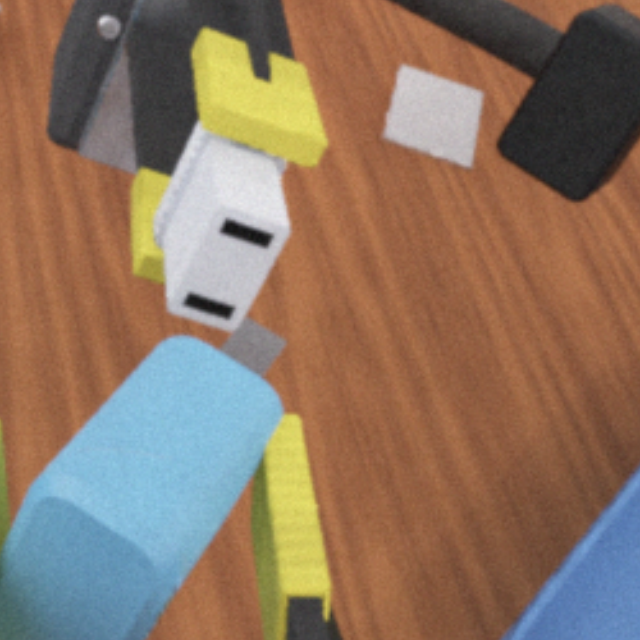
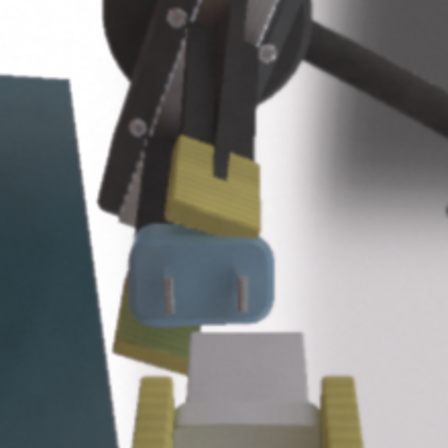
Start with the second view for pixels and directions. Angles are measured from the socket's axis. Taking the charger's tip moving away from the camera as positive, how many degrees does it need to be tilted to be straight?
27°
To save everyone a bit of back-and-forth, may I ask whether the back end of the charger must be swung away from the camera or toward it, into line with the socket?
Toward
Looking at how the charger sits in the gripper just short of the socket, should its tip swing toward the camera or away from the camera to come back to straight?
Its tip should swing 27° away from the camera.
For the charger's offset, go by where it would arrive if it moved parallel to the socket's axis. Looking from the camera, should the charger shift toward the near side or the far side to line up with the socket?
Far side
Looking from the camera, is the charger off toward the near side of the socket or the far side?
Near side
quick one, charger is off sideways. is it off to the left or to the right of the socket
to the left
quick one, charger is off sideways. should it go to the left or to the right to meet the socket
to the right
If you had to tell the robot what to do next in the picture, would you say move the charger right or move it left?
I'd say move it right.
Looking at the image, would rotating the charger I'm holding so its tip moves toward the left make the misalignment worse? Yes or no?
No
